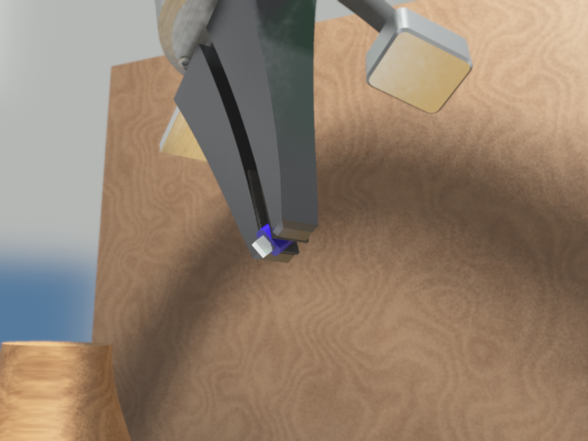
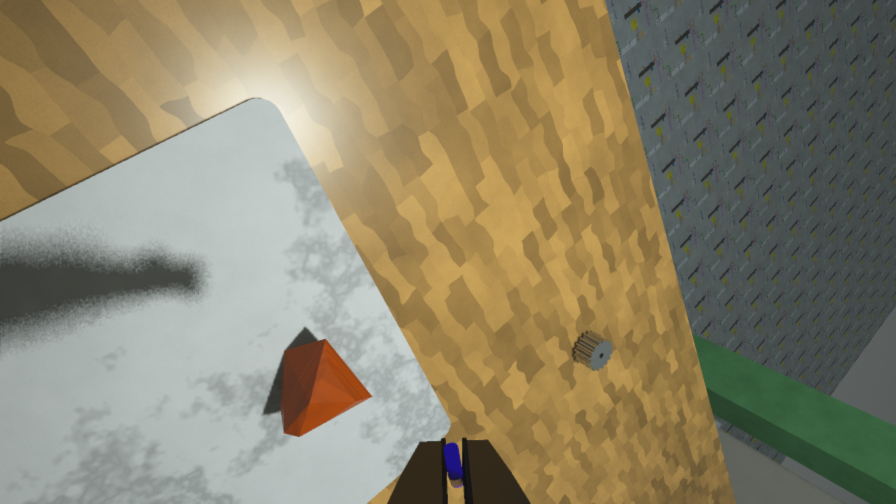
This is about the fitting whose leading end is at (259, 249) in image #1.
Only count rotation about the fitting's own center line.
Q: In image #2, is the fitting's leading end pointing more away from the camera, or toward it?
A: away
